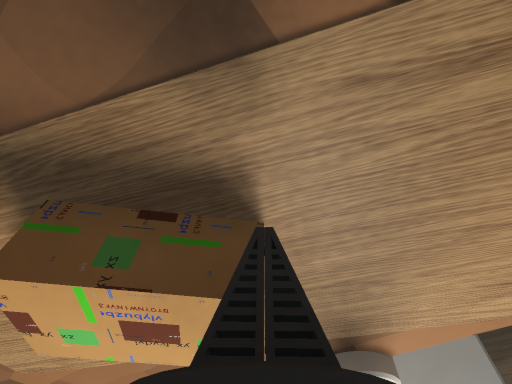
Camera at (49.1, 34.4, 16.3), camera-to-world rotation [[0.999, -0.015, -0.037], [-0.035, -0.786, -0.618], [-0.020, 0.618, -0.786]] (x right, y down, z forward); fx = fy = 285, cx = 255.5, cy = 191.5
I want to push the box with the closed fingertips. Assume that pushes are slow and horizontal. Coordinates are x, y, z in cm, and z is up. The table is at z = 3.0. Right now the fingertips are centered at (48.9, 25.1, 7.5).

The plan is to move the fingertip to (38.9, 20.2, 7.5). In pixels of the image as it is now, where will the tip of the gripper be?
(86, 296)

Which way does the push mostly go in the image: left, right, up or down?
left

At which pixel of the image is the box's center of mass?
(151, 289)

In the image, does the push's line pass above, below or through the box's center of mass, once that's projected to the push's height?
Above it

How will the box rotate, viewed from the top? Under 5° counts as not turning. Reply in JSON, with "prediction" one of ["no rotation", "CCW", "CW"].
{"prediction": "CCW"}
